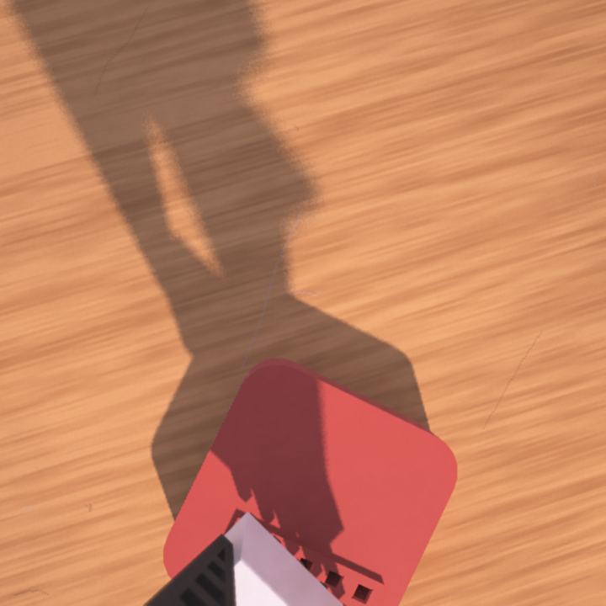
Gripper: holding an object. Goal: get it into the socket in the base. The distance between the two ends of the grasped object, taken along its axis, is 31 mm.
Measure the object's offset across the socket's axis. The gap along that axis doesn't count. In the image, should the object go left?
No

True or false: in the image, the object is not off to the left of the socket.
False

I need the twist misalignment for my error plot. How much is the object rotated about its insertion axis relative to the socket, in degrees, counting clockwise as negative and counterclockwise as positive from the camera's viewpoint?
-19.1°

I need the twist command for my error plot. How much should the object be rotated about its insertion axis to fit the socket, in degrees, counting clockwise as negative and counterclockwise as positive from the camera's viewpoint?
19.1°

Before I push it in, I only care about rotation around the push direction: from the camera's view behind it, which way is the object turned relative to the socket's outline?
Clockwise

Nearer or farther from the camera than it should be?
nearer

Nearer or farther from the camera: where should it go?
farther
